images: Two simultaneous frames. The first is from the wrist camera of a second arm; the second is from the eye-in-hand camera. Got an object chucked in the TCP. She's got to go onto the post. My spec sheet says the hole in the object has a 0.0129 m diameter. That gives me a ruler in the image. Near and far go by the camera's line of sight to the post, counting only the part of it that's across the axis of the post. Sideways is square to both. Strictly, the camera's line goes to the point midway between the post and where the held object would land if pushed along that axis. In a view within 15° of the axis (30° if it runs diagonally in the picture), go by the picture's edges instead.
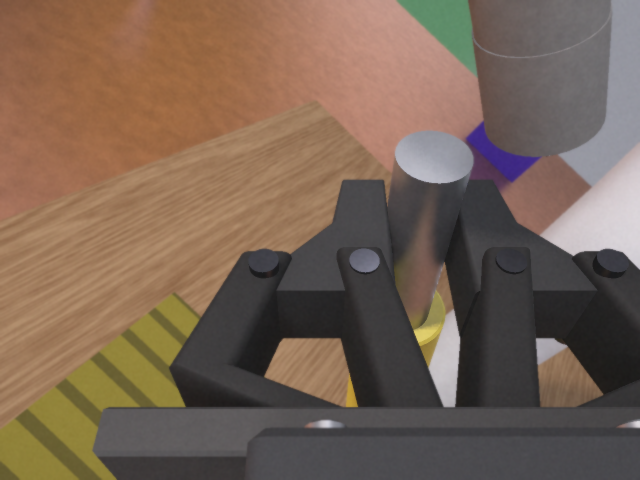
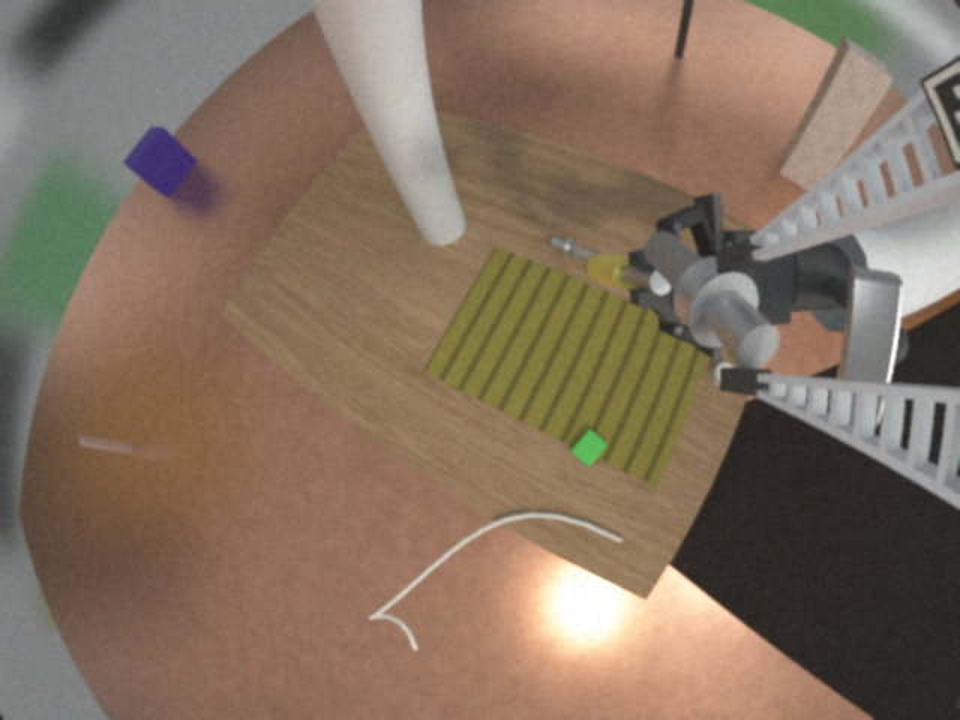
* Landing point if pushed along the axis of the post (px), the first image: (532, 145)
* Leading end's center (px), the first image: (542, 119)
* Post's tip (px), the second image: (661, 282)
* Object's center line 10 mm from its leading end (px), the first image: (540, 61)
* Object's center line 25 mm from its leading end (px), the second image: (684, 271)

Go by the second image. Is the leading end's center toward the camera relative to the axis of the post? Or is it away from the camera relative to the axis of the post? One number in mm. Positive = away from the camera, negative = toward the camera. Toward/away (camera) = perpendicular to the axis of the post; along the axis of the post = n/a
-4.8

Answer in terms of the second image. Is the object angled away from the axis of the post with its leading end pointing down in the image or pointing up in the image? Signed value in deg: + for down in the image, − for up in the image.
-19.1
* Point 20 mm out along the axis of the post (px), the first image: (460, 34)
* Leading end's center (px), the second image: (660, 248)
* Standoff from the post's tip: 5.1 mm
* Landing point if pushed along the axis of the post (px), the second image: (656, 248)
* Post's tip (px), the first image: (434, 155)
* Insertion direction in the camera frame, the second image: [0.01, -0.29, 0.96]
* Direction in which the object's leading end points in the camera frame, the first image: [0.32, 0.62, 0.71]
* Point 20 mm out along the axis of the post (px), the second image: (681, 287)
